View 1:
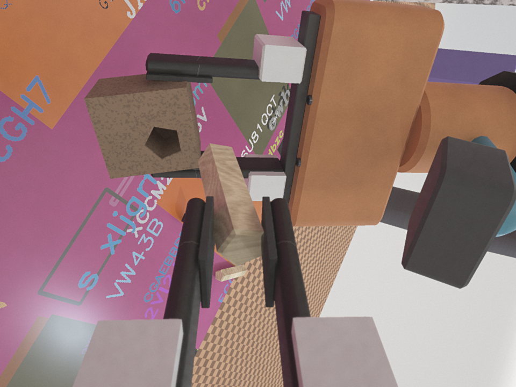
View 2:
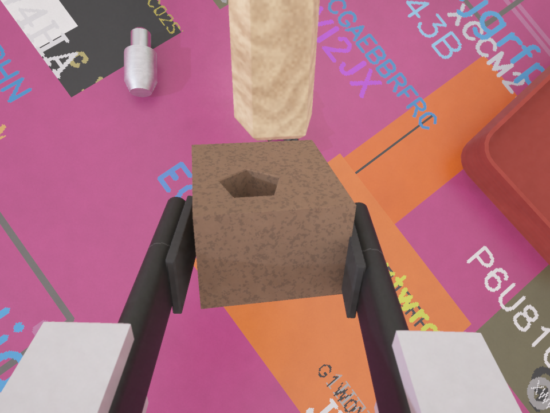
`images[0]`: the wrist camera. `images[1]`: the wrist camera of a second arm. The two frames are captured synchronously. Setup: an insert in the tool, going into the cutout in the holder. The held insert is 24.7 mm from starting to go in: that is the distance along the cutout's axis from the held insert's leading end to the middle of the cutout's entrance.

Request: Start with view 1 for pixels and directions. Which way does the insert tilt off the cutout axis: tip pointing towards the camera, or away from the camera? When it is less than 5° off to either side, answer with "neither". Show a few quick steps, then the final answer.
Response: Tip at (216, 157)
50 mm back along its center line: (239, 233)
If it were straight, that would be at (222, 232)
The difference has a component of 1.4 px away from the camera
At about 2.57 px/mm, that's 1.4 / 2.57 = 0.5 mm
Its back end leans asin(0.5 / 50) = 1° that way, so its tip points towards the camera
=> neither
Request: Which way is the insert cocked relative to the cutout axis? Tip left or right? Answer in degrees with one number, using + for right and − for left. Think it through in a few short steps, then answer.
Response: Tip at (216, 157)
50 mm back along its center line: (239, 233)
If it were straight, that would be at (222, 232)
The difference has a component of 17.4 px right
At about 3.21 px/mm, that's 17.4 / 3.21 = 5.4 mm
Its back end leans asin(5.4 / 50) = 6° that way, so its tip points left
=> -6
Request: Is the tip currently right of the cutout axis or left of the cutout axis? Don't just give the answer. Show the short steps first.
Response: Tip at (216, 157), cutout at (163, 142)
Gap along the axis ≈ 24.7 mm
Pushed straight in, it lands at (215, 133)
Its miss has a component of 50.8 px right
Scale that way ≈ 2.17 px/mm
Offset = 50.8 / 2.17 = 23.4 mm
=> Right
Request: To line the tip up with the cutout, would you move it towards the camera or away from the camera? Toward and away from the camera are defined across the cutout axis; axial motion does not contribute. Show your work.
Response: View 1: tip at (216, 157), cutout at (163, 142)
View 2: tip at (274, 126), cutout at (250, 183)
Let g be the gap along the axis, d the offset away from view 1's camera, and s the offset to the right in view 1
s ≈ 23.4 mm
In view 1 it looks 1.4 mm out along the axis: 0.43 g + 0.89 d - 0.13 s = 1.4
In view 2 it looks 10.8 mm out along the axis: 0.89 g + 0.05 d - 0.46 s = 10.8
Solving: g = 24.6 mm, d = -6.9 mm
=> Away
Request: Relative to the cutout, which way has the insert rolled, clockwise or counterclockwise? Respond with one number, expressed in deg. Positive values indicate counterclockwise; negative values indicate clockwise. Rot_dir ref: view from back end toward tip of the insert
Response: -3
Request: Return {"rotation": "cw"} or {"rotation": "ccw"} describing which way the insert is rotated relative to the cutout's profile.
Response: {"rotation": "cw"}
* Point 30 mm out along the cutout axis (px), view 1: (157, 174)
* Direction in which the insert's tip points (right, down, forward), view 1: [-0.23, -0.55, 0.81]
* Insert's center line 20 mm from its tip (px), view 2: (276, 12)
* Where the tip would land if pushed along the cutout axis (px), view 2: (271, 233)
